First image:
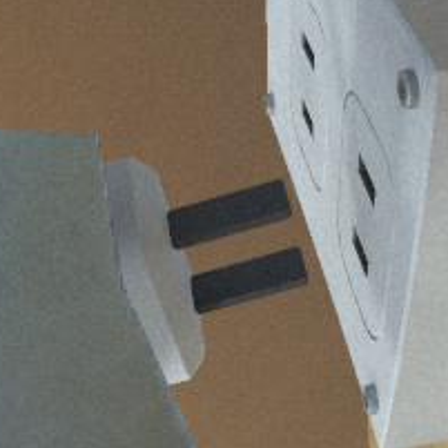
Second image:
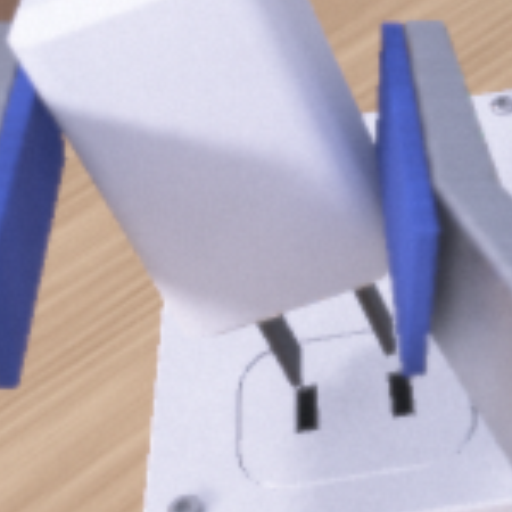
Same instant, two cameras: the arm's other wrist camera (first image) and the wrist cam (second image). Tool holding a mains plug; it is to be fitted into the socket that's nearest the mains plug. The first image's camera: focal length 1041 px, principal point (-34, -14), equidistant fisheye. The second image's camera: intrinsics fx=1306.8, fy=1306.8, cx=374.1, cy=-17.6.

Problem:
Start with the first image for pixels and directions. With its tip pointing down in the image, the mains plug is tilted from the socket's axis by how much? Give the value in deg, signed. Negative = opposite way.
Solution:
-8.1
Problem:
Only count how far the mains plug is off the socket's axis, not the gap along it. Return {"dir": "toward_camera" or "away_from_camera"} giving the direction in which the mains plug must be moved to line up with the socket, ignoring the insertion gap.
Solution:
{"dir": "away_from_camera"}
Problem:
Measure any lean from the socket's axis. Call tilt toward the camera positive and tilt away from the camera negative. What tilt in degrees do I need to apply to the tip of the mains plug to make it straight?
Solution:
-9.4°
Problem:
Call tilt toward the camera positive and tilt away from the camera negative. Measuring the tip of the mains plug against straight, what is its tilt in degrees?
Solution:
+9.4°
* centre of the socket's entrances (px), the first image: (363, 217)
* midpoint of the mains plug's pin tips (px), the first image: (296, 231)
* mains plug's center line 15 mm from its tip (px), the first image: (188, 262)
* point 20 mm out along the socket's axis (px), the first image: (218, 238)
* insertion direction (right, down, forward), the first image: [0.99, -0.12, -0.11]
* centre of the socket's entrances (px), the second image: (353, 400)
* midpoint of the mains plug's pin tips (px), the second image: (344, 354)
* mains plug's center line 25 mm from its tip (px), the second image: (268, 210)
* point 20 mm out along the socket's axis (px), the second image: (329, 288)
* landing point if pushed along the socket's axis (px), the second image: (355, 406)
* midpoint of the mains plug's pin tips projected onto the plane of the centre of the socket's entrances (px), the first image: (365, 221)
